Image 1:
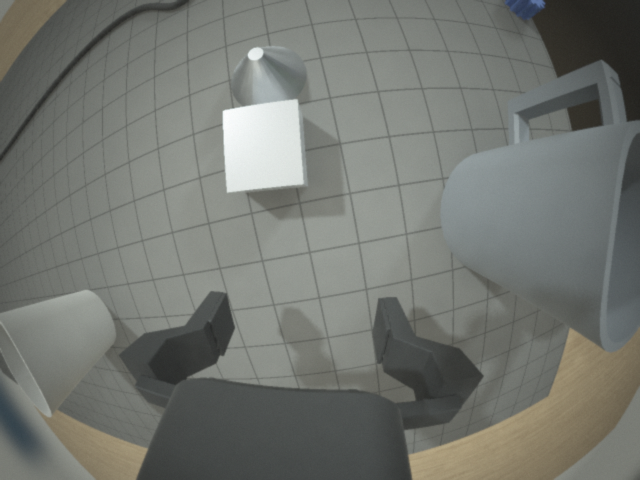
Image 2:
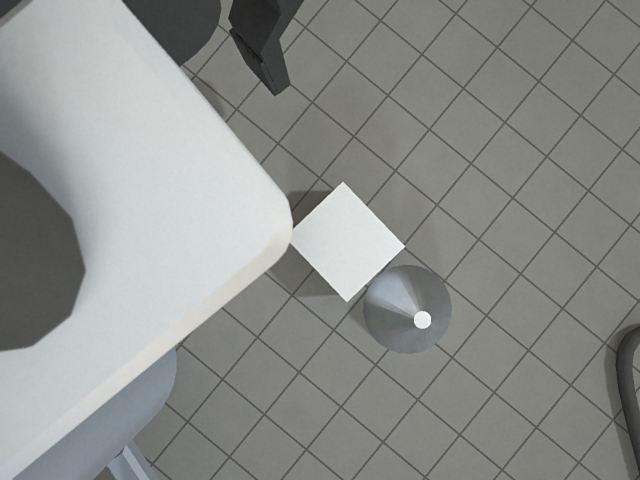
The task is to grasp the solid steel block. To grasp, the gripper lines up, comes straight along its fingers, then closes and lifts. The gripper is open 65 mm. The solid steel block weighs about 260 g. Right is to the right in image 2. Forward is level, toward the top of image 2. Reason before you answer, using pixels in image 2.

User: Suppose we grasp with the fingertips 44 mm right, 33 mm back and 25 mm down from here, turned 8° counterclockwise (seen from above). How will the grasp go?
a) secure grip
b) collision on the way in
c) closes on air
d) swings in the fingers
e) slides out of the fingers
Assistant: Open fingertips: (260, 264) and (353, 165)
Their height above the table: 8 mm
Way in: clear.
The fingers overlap it by 17 mm from their tips.
Width at the pads: 34 mm
Once gripped, the pads press on it head-on.
Weight: about 260 g
Center of mass: (343, 242)
The pads can hold that.
Answer: a
